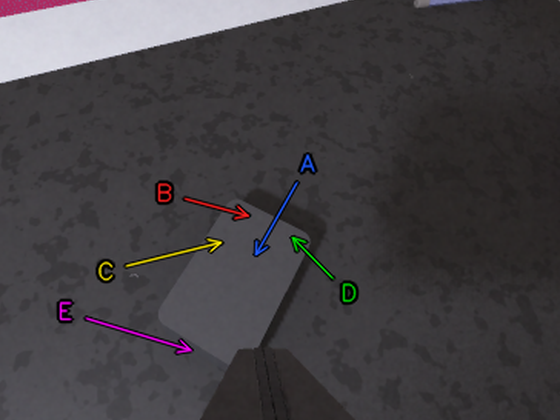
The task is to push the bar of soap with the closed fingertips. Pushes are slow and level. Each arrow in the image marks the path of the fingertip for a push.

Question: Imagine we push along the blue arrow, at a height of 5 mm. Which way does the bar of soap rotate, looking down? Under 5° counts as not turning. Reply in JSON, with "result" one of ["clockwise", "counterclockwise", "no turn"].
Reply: {"result": "no turn"}
